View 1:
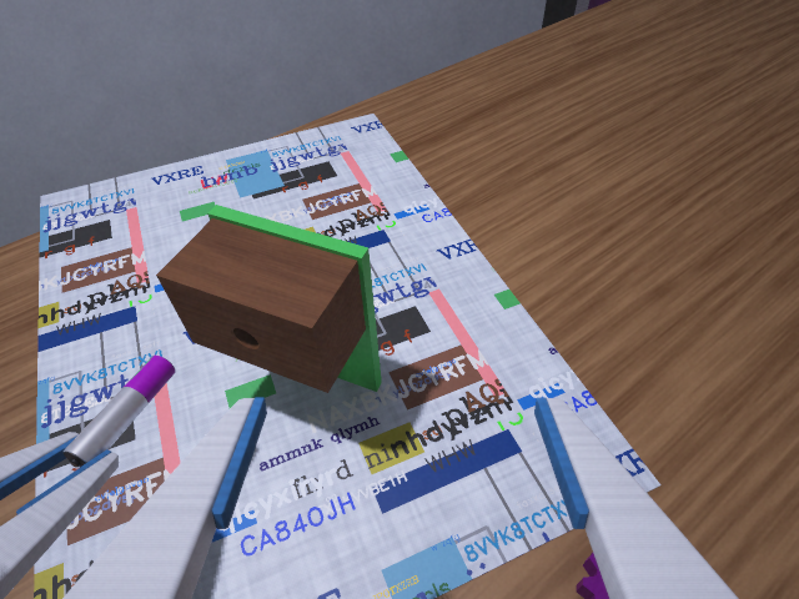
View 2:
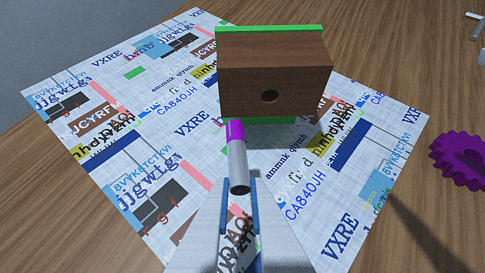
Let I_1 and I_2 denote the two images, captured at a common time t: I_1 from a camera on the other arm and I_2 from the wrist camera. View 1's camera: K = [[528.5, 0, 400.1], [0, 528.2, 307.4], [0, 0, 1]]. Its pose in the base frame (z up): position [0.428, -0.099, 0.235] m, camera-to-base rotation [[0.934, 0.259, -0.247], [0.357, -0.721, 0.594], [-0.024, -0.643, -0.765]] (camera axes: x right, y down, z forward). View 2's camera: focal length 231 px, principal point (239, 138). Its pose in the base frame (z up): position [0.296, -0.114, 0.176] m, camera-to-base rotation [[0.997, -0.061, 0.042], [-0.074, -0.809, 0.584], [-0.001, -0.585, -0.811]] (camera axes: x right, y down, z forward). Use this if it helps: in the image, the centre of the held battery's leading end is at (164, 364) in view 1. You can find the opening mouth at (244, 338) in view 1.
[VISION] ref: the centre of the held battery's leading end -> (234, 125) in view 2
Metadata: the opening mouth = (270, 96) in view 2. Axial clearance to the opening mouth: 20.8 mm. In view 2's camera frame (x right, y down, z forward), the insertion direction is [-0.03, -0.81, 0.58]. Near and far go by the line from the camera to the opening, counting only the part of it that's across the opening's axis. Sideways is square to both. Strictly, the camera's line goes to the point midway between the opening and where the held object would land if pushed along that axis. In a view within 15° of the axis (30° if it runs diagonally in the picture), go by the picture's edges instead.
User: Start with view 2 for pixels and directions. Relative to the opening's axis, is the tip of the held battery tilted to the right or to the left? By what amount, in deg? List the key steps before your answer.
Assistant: Tip at (234, 125)
30 mm back along its center line: (238, 166)
If it were straight, that would be at (235, 169)
The difference has a component of 3.5 px to the right
At about 1.92 px/mm, that's 3.5 / 1.92 = 1.8 mm
Its back end leans asin(1.8 / 30) = 3° that way, so its tip points to the left
Answer: left, 3°
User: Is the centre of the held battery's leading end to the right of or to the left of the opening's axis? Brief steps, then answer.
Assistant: Tip at (234, 125), opening at (270, 96)
Gap along the axis ≈ 20.8 mm
Pushed straight in, it lands at (233, 100)
Its miss has a component of 36.6 px to the left
Scale that way ≈ 1.54 px/mm
Offset = 36.6 / 1.54 = 23.8 mm
Answer: left
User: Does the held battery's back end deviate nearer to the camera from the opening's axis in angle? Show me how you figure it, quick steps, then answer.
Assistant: If it were straight, the held battery would be seen about 51° from end-on
It's seen about 45° from end-on
Its back end leans 51 - 45 = 6° nearer to the camera, so its tip points further from the camera
Answer: yes
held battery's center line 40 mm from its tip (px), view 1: (85, 451)
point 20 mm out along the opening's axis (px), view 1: (214, 379)
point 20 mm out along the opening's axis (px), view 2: (273, 120)
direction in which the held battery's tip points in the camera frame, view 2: [-0.08, -0.74, 0.67]
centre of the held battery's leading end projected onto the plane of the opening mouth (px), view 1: (197, 324)
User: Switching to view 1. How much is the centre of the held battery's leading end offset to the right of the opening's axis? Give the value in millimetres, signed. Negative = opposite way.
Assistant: -17.7
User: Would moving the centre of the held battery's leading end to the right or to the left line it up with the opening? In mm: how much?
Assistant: right, 17.7 mm
